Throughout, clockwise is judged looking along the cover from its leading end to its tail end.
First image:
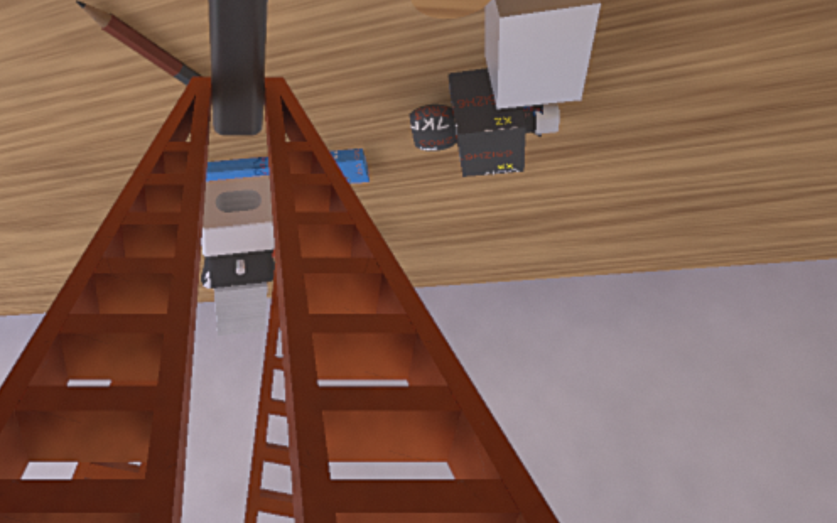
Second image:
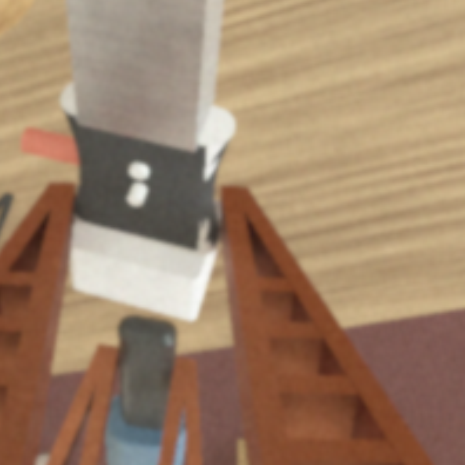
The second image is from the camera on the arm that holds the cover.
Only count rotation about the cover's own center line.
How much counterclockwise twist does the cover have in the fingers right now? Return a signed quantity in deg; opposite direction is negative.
16
